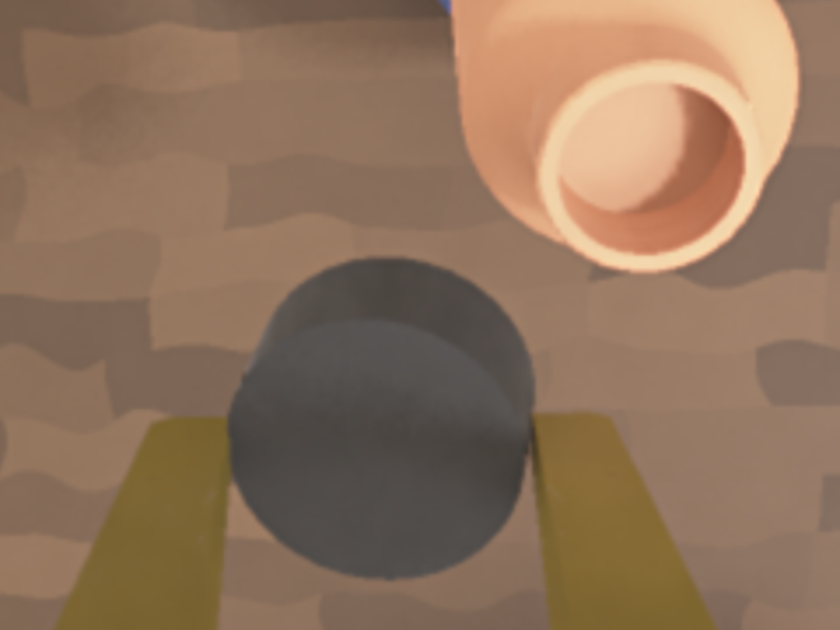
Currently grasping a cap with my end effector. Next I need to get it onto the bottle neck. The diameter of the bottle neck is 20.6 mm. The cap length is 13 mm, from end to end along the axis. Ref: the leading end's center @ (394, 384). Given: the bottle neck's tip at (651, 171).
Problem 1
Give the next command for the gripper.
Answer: Swing the cap's rear end 8 degrees right and 4 degrees farther from the camera, pivoting on its leading end. Shift the cap 25 mm right and 13 mm closer to the camera. Then guide it straight on.
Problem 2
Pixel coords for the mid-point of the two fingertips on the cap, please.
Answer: (381, 430)
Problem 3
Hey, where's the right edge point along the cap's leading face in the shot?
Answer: (534, 373)
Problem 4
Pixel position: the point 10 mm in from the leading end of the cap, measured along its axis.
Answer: (378, 439)
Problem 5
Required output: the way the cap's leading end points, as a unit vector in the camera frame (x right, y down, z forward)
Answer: [0.14, -0.49, 0.86]
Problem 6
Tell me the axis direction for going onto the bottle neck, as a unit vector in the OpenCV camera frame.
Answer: [0.00, -0.53, 0.85]
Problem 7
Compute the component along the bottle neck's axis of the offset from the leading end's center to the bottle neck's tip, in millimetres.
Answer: 8 mm
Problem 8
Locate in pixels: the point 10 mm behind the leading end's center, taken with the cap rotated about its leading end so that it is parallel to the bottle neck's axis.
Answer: (395, 443)
